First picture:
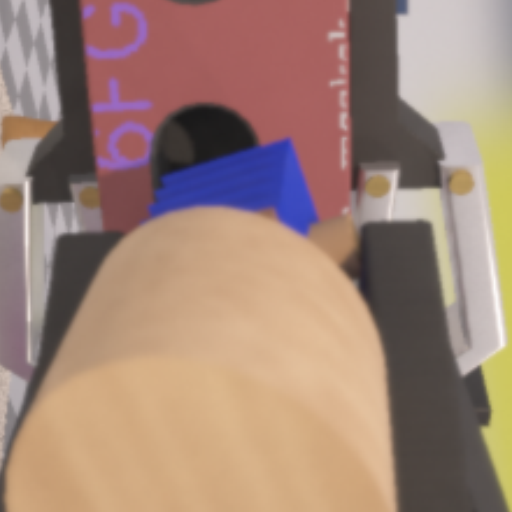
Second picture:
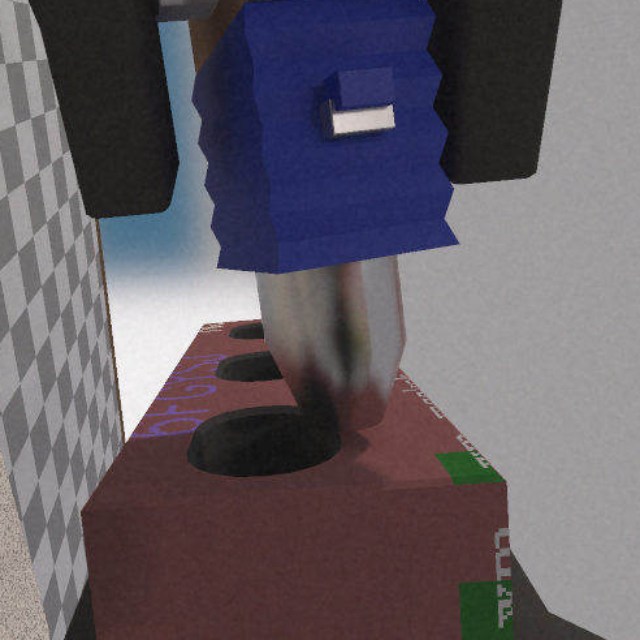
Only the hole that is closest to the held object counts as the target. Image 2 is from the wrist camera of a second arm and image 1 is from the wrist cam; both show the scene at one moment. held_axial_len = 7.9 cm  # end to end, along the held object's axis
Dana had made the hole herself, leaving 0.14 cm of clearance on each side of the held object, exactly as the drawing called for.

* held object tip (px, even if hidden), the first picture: (266, 196)
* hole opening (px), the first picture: (207, 181)
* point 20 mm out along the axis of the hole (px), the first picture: (196, 233)
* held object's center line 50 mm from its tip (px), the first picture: (234, 369)
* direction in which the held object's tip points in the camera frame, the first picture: [0.03, -0.43, 0.90]
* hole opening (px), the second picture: (263, 435)
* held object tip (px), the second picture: (341, 415)
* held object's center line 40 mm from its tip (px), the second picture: (292, 42)
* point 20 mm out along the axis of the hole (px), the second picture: (248, 261)
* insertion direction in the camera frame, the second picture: [0.09, 0.99, 0.12]
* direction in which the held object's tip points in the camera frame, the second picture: [0.14, 0.98, 0.12]
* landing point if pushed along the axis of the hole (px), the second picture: (342, 434)
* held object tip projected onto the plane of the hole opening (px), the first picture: (266, 191)
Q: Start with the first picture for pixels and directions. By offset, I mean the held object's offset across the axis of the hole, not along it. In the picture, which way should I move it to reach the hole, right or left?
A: left
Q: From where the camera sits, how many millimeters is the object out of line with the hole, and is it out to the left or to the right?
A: 9.0 mm, to the right
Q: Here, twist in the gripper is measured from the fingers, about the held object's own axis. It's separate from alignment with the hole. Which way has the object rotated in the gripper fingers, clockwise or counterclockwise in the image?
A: Counterclockwise
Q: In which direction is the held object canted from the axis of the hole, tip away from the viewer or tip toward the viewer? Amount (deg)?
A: toward, 1 degree
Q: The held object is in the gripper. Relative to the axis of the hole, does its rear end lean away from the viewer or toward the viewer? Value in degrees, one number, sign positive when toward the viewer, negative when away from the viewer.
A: -1
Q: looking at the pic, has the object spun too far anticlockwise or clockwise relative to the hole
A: anticlockwise
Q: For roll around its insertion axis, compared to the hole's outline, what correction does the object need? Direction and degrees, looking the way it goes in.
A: Clockwise 17°
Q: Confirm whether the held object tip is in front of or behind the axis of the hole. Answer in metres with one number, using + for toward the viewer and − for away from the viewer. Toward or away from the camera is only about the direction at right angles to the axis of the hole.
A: -0.0005
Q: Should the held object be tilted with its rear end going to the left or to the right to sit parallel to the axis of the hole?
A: right
